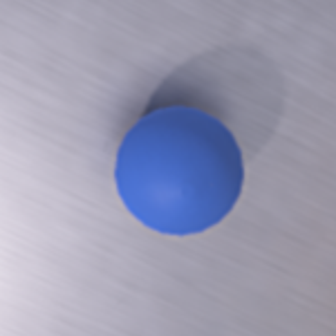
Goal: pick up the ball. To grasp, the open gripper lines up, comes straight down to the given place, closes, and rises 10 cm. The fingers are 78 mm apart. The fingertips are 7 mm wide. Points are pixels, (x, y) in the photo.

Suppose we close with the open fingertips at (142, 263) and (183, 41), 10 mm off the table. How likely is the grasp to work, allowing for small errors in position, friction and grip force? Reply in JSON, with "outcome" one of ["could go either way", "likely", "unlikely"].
{"outcome": "likely"}
